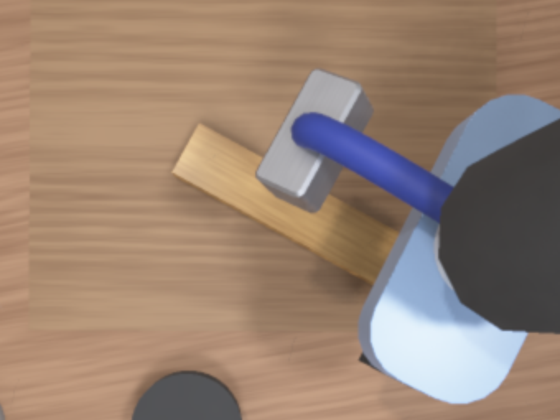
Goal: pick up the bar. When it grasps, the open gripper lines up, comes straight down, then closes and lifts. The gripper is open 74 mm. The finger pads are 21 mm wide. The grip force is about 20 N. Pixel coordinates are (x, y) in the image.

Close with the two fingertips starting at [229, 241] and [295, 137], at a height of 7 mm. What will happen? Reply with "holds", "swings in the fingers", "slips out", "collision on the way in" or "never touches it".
holds
